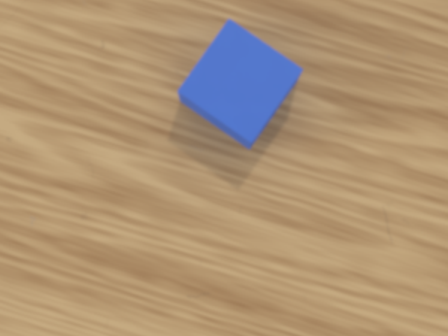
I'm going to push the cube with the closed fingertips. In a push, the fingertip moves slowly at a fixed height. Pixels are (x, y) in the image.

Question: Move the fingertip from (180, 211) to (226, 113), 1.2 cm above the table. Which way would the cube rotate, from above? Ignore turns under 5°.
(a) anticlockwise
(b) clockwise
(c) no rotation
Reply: c
